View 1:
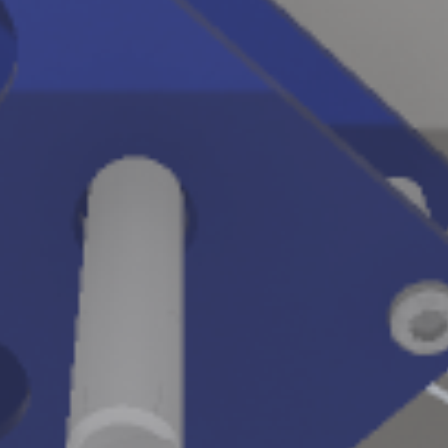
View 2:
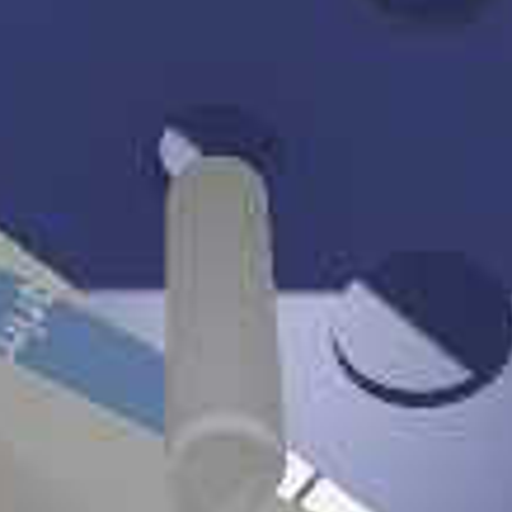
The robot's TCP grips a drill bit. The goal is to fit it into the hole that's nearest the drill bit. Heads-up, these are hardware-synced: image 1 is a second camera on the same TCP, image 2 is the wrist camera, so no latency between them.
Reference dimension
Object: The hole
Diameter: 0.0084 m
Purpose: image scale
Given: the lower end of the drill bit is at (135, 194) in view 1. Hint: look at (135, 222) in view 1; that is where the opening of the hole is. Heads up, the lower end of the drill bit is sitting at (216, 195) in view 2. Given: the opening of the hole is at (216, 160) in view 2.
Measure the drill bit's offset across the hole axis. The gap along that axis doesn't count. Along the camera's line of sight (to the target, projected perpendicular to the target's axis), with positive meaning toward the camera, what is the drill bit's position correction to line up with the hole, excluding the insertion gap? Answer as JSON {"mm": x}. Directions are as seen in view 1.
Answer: {"mm": -2.6}

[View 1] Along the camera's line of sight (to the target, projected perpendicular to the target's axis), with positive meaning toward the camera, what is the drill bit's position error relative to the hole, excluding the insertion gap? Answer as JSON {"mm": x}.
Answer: {"mm": 2.6}

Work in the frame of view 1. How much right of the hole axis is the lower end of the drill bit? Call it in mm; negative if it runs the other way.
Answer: 0.1

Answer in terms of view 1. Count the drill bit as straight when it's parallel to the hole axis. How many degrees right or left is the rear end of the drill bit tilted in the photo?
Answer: 2° left.

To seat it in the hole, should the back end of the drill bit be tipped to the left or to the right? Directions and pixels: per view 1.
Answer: right
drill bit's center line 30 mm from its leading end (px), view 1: (124, 430)
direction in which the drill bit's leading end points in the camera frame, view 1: [0.04, -0.57, 0.82]
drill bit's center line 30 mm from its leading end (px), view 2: (225, 439)
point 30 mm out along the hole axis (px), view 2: (208, 407)
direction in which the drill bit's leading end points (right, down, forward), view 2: [-0.03, -0.55, 0.84]
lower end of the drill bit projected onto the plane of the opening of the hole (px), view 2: (217, 193)
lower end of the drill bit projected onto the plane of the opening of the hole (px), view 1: (135, 192)

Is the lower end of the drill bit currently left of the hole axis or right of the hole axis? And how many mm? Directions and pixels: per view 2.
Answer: right, 0.1 mm
